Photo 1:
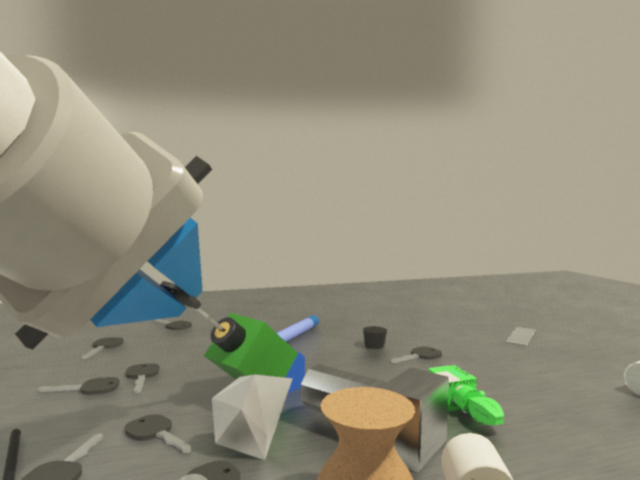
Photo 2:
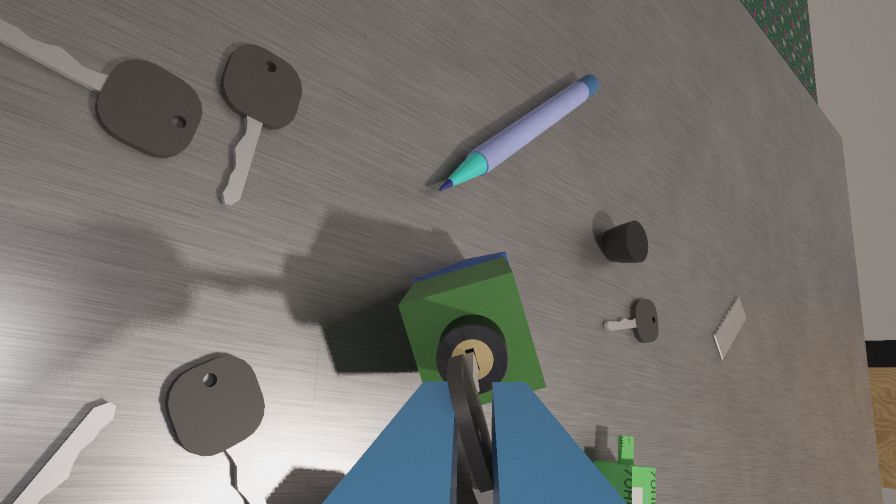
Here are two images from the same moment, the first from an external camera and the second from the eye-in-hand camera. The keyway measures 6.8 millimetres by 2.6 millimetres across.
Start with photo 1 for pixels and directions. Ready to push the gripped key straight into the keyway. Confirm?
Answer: Yes. It's lined up and straight, so slide it straight in.
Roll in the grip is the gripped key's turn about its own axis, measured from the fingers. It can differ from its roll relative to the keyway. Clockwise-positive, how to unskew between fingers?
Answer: +16°
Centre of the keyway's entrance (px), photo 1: (222, 329)
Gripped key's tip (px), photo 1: (222, 329)
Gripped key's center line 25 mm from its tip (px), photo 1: (199, 310)
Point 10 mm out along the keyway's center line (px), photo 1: (213, 322)
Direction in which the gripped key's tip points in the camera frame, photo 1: [0.47, 0.61, 0.64]
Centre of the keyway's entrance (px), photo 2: (472, 359)
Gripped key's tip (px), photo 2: (472, 360)
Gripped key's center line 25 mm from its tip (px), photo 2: (472, 389)
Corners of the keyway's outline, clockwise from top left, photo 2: (464, 350), (473, 347), (479, 369), (471, 372)
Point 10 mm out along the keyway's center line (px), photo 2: (472, 370)
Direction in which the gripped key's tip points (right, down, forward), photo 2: [0.05, -0.10, 0.99]
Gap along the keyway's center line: 0 mm
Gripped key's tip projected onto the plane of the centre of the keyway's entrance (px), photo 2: (472, 360)
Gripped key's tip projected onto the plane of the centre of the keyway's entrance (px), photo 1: (222, 329)
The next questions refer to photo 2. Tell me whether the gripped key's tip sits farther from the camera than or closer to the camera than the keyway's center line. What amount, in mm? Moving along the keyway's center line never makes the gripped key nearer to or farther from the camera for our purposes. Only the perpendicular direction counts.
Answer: 0 mm
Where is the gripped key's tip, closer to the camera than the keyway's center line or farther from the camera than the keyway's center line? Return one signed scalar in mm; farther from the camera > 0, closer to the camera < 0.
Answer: 0
